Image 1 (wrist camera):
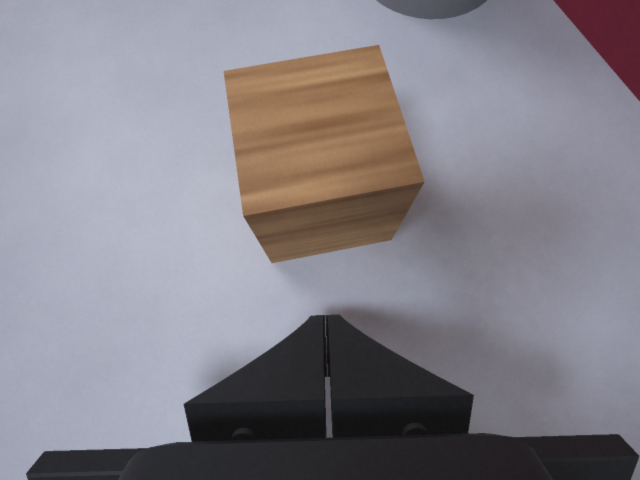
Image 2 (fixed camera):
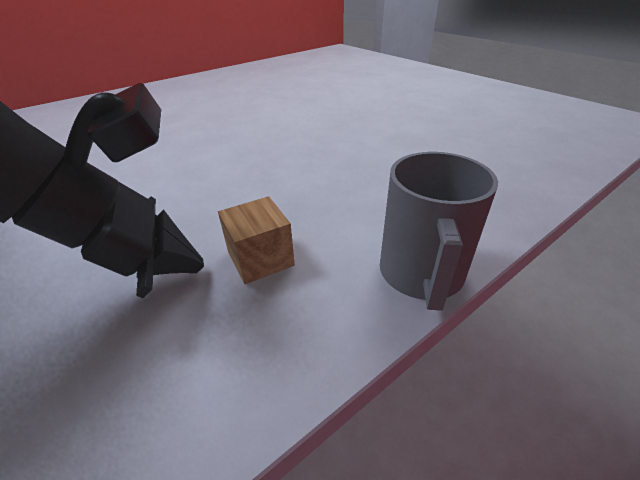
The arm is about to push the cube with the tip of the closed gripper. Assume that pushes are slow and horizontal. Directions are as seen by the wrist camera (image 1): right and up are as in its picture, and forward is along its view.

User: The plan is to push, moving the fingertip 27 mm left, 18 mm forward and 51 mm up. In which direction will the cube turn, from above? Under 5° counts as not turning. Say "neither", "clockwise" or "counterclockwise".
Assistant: clockwise

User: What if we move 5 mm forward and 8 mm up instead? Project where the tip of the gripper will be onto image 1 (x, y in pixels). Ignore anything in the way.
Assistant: (325, 301)

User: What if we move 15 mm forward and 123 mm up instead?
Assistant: (325, 19)
